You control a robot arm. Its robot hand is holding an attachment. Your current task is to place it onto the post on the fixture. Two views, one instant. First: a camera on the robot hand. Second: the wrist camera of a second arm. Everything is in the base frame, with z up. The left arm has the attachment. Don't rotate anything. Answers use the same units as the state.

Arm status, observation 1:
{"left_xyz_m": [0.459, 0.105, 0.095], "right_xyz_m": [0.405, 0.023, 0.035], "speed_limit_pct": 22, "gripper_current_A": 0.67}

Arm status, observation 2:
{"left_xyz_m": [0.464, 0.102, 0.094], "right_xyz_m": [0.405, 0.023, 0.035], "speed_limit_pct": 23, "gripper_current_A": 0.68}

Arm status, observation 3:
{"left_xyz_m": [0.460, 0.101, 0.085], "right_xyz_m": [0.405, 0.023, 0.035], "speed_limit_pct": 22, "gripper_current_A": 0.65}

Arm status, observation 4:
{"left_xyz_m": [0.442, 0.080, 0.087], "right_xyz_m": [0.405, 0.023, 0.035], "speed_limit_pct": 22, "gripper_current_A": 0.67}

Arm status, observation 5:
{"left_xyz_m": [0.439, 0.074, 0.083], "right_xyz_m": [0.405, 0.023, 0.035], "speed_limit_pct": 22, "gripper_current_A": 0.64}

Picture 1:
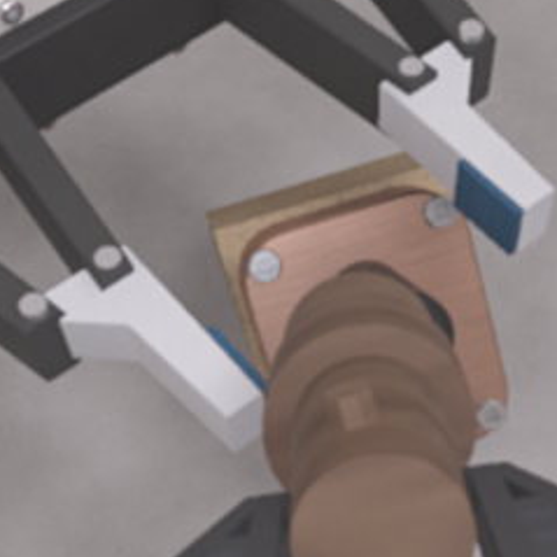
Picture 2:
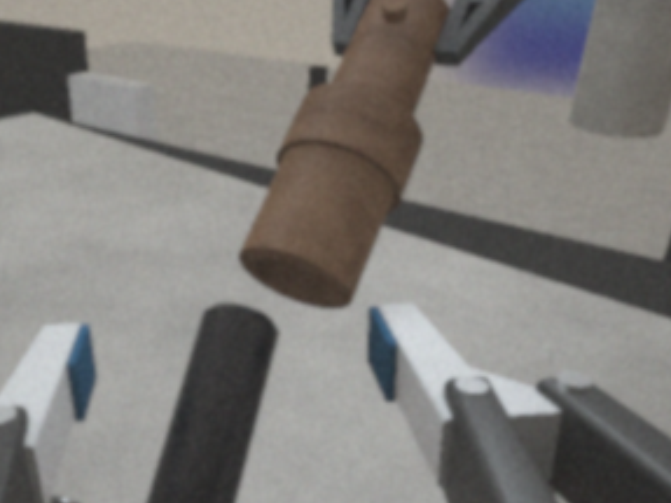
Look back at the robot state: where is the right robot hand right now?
[0.405, 0.023, 0.035]

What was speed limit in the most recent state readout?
22%
